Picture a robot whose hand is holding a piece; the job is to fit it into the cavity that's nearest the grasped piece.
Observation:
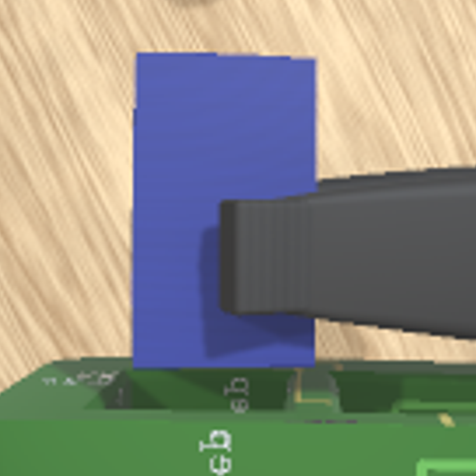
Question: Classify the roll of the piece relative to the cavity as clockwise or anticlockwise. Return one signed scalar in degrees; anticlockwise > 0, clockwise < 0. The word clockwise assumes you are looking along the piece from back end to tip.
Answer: 12
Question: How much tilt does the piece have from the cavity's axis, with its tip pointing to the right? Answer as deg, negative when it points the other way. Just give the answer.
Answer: -1
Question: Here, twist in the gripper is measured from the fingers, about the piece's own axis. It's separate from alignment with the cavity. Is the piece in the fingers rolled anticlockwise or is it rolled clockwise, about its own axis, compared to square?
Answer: clockwise
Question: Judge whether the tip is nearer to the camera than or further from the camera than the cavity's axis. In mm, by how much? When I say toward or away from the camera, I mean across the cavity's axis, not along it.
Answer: Hard to tell from this view: probably between 5.0 mm nearer and 8.0 mm further. A closer look or another angle would help.
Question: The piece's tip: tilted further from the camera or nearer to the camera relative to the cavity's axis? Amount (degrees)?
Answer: nearer, 7°
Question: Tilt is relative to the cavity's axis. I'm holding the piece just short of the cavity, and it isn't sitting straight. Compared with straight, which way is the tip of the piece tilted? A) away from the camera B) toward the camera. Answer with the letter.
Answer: B
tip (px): (215, 362)
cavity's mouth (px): (199, 387)
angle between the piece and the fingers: 87°
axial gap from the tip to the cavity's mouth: 4.9 mm
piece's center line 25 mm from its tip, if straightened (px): (214, 221)
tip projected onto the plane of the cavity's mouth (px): (215, 389)
